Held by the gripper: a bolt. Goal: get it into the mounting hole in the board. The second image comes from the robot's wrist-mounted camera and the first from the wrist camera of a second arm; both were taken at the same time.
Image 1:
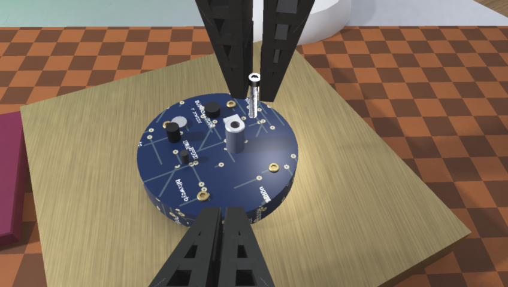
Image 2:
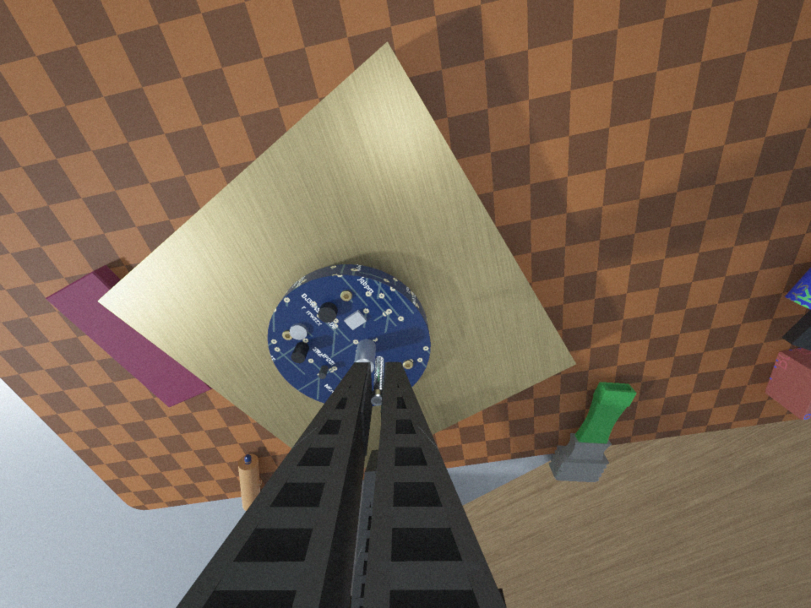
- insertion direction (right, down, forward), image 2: [-0.02, -0.48, 0.88]
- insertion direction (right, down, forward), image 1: [-0.03, 0.65, 0.76]
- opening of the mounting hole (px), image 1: (235, 124)
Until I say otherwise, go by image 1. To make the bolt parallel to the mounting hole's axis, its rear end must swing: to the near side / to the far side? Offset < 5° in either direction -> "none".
none
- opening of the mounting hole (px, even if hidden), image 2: (363, 367)
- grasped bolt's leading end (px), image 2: (379, 359)
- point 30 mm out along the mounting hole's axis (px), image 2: (353, 437)
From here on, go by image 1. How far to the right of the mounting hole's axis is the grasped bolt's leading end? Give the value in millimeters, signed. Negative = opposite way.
6.5
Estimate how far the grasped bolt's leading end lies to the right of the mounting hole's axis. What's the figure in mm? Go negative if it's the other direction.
6.5
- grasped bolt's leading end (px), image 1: (252, 115)
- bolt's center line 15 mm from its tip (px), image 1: (254, 86)
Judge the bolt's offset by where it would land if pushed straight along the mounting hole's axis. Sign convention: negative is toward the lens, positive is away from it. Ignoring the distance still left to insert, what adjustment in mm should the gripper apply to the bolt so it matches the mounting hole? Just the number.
-3.7
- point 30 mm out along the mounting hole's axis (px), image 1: (234, 58)
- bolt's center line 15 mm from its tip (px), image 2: (378, 390)
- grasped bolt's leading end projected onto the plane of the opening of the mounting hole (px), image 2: (379, 357)
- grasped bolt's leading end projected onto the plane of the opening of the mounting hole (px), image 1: (252, 117)
